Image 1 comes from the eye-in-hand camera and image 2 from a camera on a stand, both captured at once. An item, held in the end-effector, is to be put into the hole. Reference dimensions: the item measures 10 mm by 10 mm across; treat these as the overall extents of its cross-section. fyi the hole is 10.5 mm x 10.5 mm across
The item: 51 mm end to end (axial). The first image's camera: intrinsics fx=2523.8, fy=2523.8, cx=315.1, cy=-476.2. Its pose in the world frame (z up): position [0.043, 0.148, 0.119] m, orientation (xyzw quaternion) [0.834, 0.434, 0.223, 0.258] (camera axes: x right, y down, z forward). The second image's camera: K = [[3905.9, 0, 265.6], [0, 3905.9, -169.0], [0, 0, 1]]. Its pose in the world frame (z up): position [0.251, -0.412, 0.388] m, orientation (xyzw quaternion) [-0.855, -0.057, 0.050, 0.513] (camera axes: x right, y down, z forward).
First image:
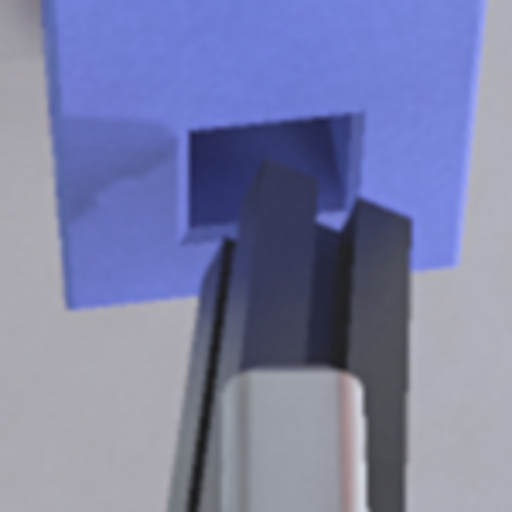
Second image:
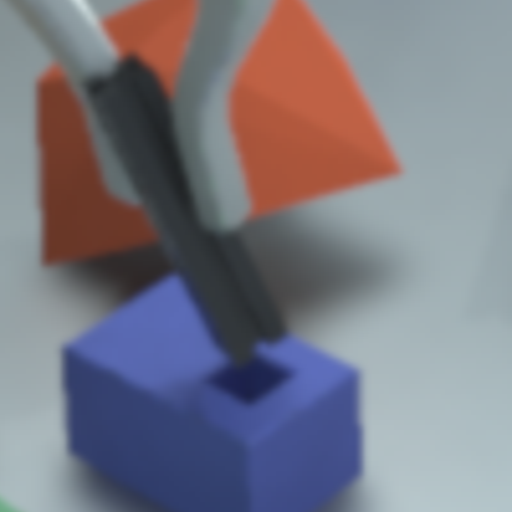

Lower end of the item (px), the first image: (306, 249)
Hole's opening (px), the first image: (270, 179)
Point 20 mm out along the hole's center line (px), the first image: (316, 464)
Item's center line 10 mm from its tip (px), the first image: (297, 352)
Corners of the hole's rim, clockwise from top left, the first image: (188, 136), (354, 119), (348, 220), (188, 237)
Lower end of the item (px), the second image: (252, 341)
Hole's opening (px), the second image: (247, 374)
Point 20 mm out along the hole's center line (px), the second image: (244, 270)
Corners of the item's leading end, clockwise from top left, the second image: (214, 347), (267, 314), (290, 335), (237, 368)
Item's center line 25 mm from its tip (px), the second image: (187, 214)
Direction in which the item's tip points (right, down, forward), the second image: [0.41, 0.84, 0.36]
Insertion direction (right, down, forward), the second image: [0.03, 0.88, 0.47]
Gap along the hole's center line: 6 mm
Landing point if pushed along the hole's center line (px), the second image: (253, 370)
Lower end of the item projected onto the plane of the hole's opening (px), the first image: (293, 175)

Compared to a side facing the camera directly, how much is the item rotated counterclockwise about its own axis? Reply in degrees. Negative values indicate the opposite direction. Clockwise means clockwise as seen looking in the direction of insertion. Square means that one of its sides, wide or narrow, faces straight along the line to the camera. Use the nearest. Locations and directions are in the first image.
-19.6

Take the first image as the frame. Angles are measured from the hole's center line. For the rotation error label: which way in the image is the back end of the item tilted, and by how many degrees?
Left, 9.1°

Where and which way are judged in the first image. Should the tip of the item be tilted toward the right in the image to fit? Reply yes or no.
no

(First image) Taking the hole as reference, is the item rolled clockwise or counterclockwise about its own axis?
Clockwise

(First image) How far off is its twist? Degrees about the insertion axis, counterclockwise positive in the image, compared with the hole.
-23.4

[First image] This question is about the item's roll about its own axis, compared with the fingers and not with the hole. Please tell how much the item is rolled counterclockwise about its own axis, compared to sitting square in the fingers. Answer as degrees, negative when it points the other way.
-22.5

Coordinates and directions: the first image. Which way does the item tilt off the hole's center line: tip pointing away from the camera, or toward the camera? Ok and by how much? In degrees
21.0 degrees away

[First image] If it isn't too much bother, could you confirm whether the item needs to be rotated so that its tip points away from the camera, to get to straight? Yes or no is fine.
No

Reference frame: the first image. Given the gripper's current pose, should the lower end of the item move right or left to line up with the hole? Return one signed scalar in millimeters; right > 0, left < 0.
-2

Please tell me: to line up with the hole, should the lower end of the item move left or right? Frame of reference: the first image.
Left
